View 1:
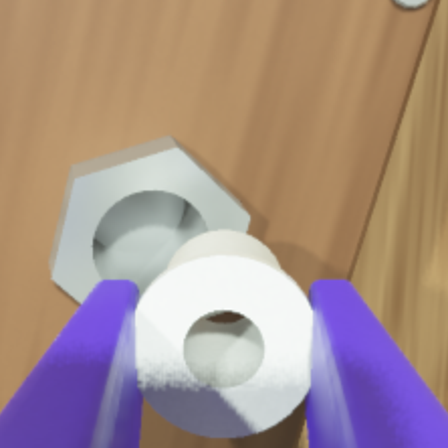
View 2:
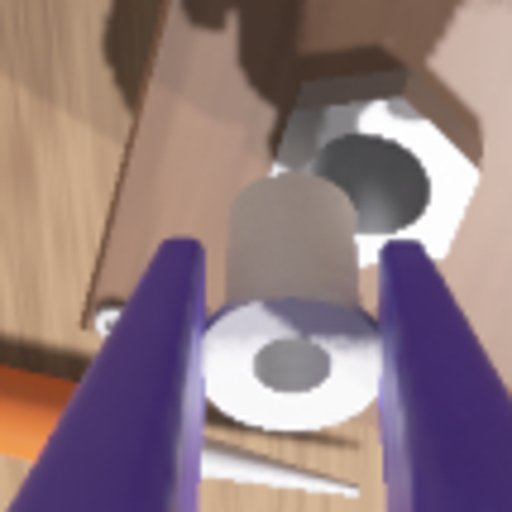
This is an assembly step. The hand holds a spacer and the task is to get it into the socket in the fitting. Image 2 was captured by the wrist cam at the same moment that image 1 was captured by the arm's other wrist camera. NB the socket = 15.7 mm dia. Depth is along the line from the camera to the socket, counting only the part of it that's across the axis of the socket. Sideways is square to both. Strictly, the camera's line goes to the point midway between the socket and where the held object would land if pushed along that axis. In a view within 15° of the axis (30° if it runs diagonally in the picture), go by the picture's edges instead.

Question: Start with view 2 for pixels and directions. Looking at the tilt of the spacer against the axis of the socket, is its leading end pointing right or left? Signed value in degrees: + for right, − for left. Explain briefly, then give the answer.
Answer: Leading end at [291, 222]
20 mm back along its center line: [291, 344]
If it were straight, that would be at [258, 330]
The difference has a component of 36.2 px right
At about 9.23 px/mm, that's 36.2 / 9.23 = 3.9 mm
Its tail end leans asin(3.9 / 20) = 11° that way, so its leading end points left
So: -11

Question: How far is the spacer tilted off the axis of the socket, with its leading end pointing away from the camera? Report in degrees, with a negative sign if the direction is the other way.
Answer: -3
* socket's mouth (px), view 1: [151, 247]
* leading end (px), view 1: [223, 289]
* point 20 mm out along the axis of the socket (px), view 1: [173, 301]
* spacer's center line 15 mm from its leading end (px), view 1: [223, 326]
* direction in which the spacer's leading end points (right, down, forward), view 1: [0.00, -0.32, 0.95]
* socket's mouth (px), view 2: [369, 185]
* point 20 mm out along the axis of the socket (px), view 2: [343, 286]
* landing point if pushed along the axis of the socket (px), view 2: [309, 165]
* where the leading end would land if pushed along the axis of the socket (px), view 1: [207, 259]

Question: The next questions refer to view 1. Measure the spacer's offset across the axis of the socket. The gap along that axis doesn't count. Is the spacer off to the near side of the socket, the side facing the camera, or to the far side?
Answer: far

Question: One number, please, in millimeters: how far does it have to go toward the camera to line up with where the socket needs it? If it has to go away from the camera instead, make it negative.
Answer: +4.9 mm
